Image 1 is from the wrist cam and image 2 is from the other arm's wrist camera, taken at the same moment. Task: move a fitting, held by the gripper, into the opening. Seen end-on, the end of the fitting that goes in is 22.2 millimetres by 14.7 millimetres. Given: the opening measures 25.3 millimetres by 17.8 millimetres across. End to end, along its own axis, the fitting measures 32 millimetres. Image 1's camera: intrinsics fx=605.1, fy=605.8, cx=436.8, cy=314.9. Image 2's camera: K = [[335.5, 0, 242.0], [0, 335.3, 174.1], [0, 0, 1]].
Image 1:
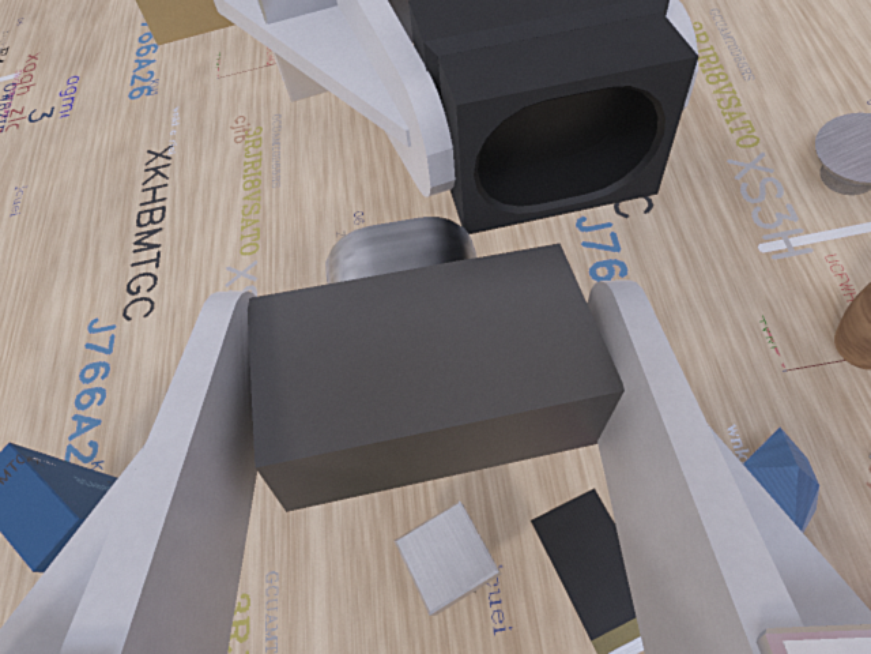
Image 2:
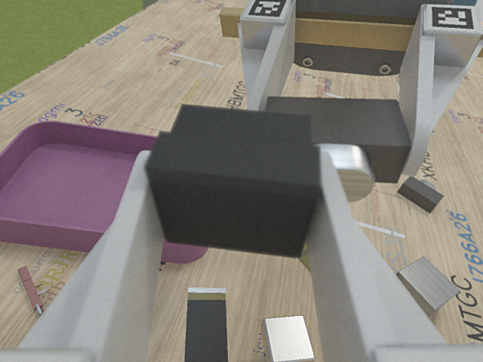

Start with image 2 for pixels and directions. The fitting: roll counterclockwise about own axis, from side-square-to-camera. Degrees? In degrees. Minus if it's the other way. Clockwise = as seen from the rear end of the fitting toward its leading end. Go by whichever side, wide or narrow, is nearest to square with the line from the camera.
11

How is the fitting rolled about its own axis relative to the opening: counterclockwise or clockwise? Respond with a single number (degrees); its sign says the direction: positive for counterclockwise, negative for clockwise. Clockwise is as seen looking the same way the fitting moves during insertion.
-4

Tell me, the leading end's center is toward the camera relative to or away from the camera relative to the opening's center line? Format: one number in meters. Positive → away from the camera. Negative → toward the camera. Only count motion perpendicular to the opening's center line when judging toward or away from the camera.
0.0144

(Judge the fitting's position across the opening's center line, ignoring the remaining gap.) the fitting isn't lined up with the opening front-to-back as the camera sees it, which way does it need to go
forward, toward the camera

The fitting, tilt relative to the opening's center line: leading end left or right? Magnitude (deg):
0 deg

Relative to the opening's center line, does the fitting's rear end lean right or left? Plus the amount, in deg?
0 deg
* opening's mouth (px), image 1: (569, 155)
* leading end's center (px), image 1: (398, 254)
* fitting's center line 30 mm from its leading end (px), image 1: (443, 437)
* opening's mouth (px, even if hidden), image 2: (244, 145)
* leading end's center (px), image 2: (333, 186)
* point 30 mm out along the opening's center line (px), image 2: (256, 82)
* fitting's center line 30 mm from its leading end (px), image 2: (328, 120)
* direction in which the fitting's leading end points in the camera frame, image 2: [-0.12, 0.72, -0.68]
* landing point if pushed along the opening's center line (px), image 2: (333, 186)
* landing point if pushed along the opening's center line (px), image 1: (398, 252)
